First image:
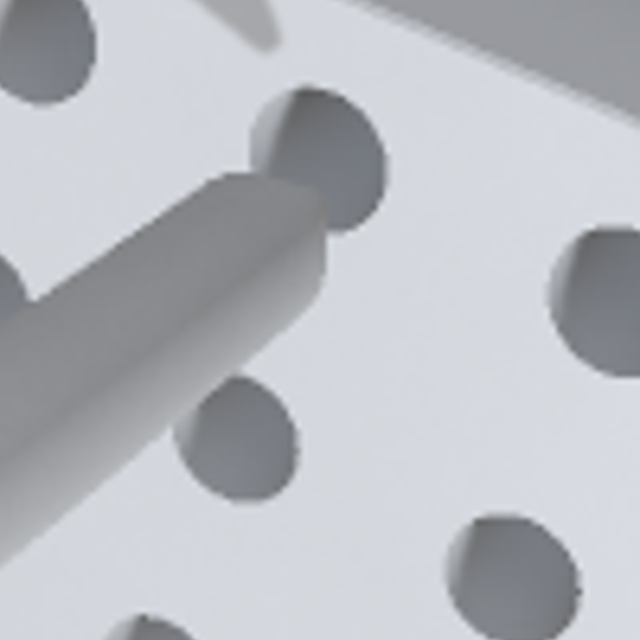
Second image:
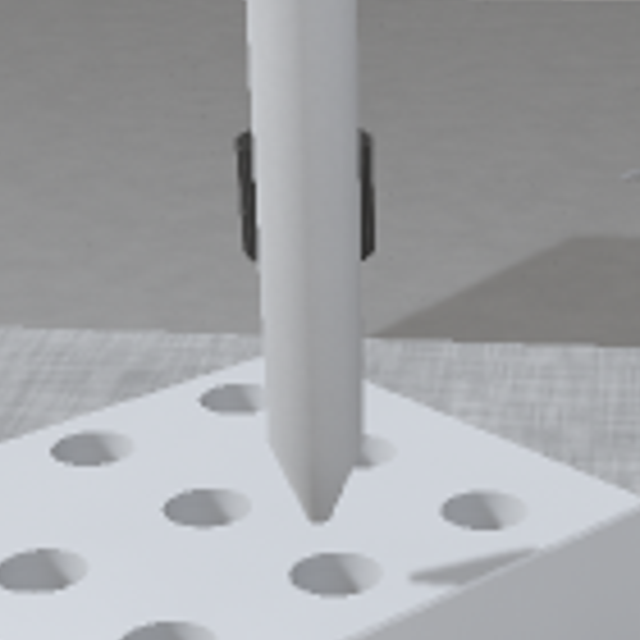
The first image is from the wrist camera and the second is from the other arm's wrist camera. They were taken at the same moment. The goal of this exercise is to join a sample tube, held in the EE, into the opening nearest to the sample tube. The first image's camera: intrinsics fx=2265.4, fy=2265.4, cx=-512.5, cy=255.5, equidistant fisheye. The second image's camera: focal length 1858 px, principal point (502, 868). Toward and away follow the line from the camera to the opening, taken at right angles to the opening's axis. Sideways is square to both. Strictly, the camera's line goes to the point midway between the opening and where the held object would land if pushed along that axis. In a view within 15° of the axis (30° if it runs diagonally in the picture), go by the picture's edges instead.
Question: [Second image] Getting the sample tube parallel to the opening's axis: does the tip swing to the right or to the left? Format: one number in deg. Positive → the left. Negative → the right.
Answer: -1.0
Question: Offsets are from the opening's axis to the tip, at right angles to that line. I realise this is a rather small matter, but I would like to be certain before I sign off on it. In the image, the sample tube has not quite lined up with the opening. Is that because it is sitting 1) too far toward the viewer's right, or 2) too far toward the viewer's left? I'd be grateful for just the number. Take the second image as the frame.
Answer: 2
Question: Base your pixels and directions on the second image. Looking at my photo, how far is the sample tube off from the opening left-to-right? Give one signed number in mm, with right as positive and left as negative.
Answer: -2 mm
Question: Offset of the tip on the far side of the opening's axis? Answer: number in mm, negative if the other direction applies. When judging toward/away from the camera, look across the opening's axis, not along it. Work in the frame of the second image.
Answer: -3
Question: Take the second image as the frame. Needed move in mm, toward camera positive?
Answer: -3 mm
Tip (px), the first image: (309, 205)
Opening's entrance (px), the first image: (316, 161)
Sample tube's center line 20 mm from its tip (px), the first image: (184, 302)
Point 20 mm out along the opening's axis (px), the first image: (199, 254)
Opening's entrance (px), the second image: (336, 573)
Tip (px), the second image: (318, 517)
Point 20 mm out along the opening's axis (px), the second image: (329, 417)
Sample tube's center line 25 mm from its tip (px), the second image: (311, 309)
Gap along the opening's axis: 9 mm
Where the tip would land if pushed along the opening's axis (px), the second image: (322, 584)
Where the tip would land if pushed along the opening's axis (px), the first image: (356, 166)
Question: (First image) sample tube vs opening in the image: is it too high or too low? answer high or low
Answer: low
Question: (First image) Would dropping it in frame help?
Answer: No
